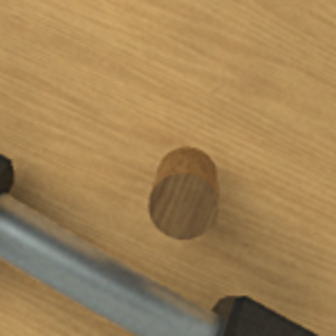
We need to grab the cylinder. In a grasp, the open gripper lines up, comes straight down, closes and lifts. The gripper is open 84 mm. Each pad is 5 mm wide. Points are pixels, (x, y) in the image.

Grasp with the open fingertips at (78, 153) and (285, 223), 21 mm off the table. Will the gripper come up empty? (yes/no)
no
